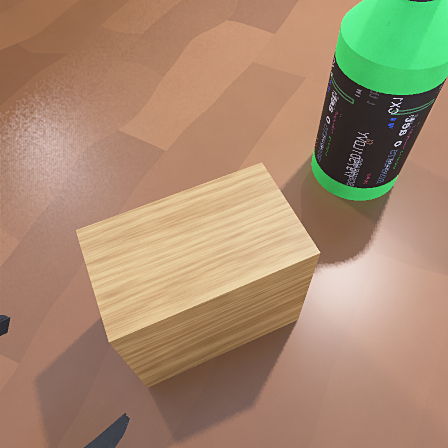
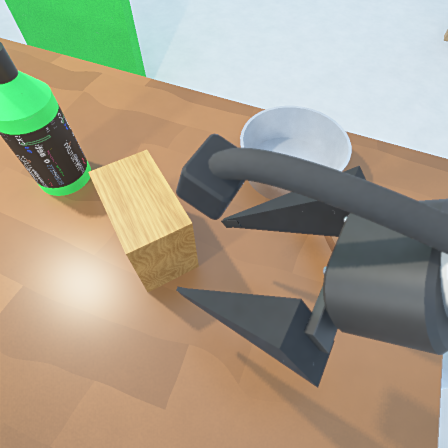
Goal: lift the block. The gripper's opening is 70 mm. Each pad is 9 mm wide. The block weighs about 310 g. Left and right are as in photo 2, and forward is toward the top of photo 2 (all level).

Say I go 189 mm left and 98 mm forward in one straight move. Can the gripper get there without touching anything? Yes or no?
No
